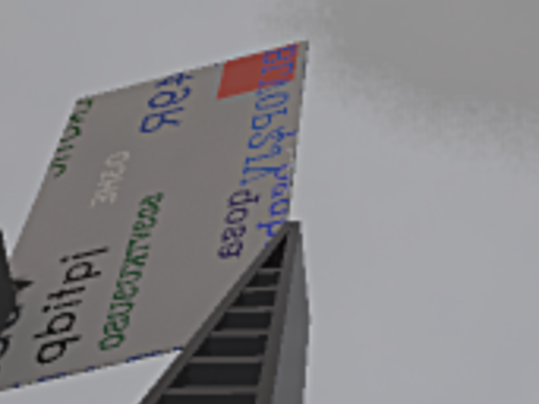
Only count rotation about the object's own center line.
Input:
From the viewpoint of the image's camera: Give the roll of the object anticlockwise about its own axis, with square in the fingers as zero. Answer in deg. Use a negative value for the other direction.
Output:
12
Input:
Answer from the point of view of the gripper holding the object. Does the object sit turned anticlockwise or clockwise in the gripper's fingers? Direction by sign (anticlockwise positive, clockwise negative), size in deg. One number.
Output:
12
